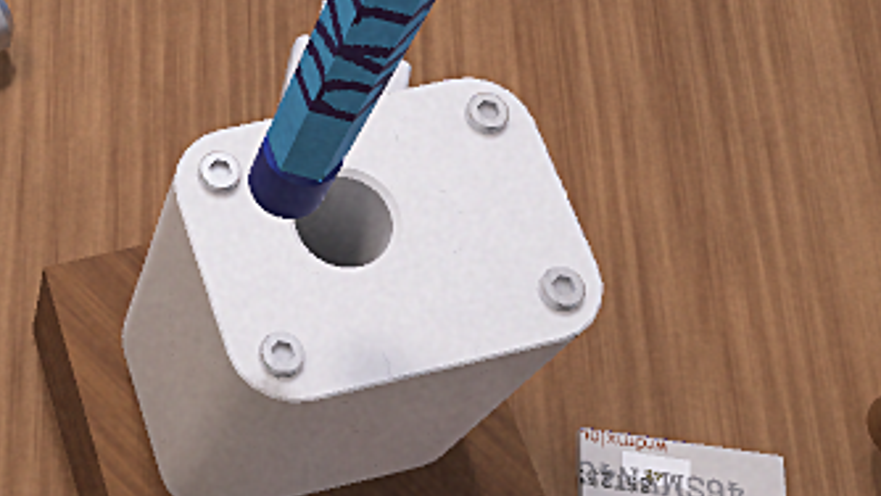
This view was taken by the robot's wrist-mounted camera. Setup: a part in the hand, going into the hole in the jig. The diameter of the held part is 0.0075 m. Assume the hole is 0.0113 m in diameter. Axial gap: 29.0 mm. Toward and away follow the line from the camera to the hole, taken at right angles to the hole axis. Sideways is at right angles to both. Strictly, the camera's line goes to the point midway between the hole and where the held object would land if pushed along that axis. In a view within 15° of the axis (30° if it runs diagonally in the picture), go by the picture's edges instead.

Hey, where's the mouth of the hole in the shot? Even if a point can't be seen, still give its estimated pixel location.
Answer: (345, 218)
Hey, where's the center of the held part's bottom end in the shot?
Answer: (284, 187)
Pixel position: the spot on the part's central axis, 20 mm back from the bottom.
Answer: (330, 97)
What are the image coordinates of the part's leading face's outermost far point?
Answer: (297, 165)
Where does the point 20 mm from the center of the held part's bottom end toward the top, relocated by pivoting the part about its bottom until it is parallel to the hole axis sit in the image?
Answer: (329, 97)
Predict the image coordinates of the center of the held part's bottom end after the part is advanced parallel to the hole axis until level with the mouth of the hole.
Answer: (235, 286)
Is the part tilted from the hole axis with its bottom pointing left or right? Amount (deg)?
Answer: 0°
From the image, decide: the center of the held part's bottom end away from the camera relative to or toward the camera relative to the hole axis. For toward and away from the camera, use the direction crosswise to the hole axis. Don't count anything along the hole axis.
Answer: toward
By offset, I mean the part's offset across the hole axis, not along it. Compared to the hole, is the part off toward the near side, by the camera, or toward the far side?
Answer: Toward the near side, 14.0 mm.
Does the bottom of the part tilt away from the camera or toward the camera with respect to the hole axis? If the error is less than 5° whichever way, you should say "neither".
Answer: neither
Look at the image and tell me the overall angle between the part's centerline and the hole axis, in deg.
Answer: 0
